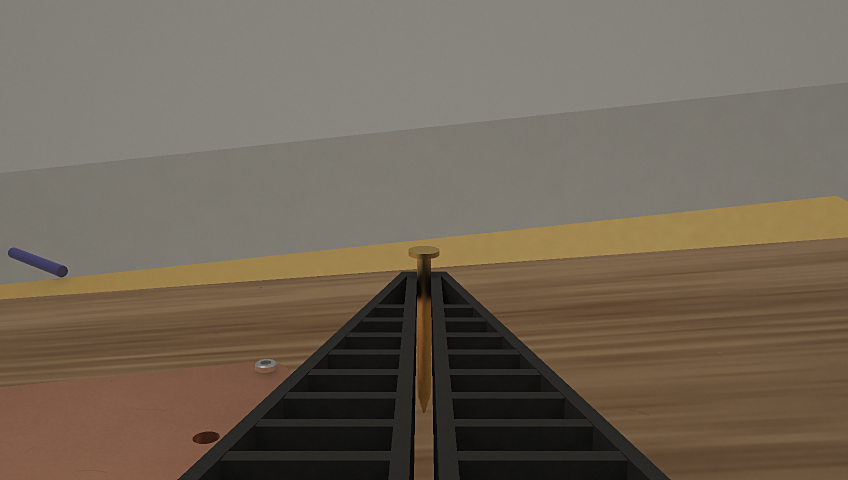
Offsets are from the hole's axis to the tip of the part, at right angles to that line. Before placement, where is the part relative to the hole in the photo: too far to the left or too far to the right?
It's too far to the right.
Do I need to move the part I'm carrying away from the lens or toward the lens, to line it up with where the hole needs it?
I need to move it toward the lens.
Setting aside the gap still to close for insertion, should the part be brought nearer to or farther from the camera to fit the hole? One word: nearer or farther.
nearer
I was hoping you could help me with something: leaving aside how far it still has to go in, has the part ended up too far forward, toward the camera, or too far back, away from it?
back
